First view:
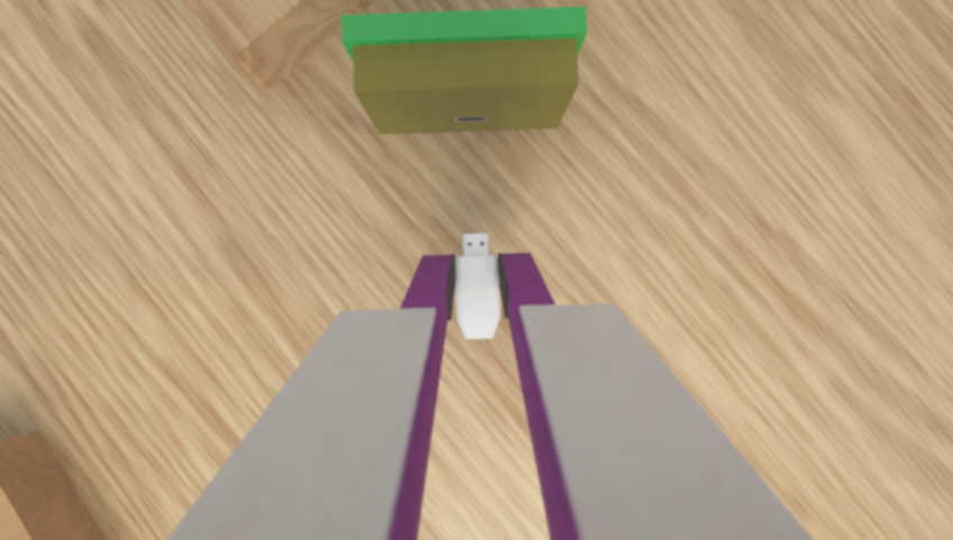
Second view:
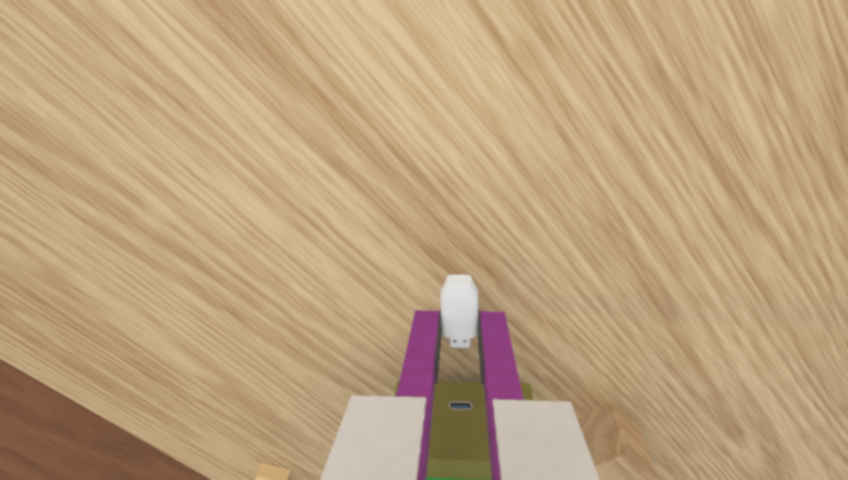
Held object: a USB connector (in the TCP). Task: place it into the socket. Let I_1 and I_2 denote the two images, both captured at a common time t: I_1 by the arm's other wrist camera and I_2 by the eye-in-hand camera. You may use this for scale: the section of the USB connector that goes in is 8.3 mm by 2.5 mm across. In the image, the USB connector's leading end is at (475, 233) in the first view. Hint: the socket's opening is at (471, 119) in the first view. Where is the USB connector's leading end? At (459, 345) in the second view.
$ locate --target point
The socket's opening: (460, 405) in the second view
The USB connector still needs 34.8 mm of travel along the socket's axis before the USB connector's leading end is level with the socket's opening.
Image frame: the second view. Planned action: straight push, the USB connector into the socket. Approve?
Yes. It's lined up and straight, so guide it straight in.
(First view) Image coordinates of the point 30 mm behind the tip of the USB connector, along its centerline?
(478, 334)
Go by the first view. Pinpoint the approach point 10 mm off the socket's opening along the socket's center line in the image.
(472, 151)
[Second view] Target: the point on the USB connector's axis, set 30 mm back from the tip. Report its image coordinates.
(459, 281)
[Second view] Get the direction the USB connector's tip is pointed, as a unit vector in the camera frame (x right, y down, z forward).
[0.05, 0.84, 0.54]
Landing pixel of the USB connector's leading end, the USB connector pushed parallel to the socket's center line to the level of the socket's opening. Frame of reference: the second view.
(460, 405)
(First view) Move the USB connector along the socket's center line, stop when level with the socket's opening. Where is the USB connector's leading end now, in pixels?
(471, 118)
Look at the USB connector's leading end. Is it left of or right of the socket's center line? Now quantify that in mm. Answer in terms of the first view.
right, 0.1 mm
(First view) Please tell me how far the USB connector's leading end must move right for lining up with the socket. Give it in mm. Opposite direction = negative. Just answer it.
-0.1
